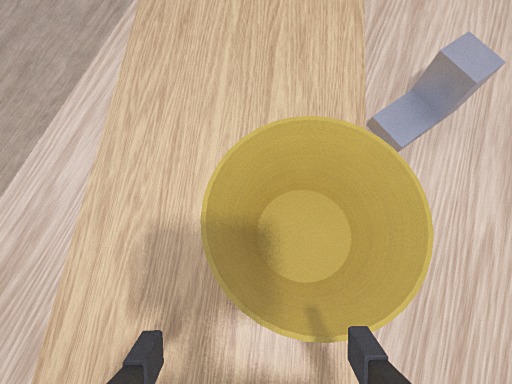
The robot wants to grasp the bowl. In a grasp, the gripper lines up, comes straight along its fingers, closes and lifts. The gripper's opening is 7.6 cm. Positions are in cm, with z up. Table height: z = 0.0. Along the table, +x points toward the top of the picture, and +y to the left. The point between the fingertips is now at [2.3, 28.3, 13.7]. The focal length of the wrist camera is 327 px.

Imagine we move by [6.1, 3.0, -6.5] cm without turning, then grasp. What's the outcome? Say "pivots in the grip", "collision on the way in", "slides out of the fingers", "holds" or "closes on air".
closes on air

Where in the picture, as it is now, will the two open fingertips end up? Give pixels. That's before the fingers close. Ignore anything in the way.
[153, 233] and [268, 231]

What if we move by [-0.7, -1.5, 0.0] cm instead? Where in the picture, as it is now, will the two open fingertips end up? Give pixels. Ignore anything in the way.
[198, 365] and [385, 361]
